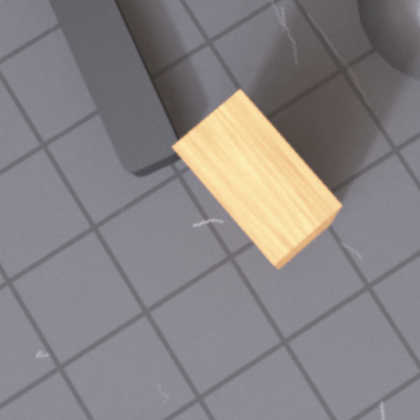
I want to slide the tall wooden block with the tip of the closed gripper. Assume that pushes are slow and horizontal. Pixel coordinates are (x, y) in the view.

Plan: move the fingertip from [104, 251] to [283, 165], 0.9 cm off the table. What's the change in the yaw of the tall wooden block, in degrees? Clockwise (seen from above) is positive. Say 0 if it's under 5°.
62
